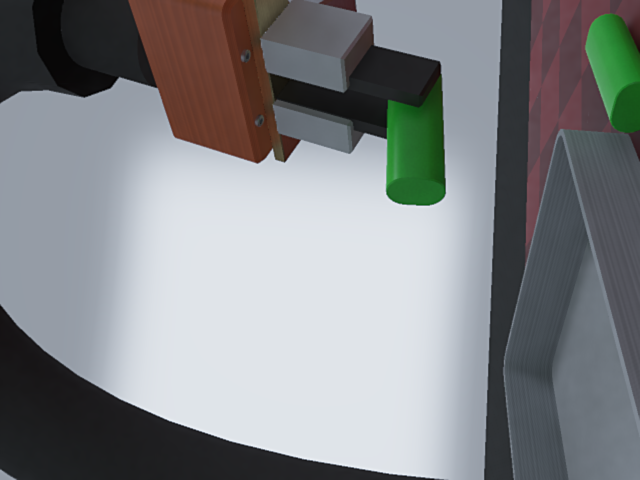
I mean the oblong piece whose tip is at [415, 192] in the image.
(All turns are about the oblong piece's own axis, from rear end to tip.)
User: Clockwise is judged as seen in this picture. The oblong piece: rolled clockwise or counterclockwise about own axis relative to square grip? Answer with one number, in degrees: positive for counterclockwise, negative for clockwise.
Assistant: -5.6

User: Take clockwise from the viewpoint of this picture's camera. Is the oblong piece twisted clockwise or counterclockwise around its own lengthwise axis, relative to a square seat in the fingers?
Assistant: clockwise

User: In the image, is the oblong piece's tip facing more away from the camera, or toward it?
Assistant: toward

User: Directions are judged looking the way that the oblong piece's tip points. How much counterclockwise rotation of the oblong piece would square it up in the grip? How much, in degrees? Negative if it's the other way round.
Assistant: -5.6
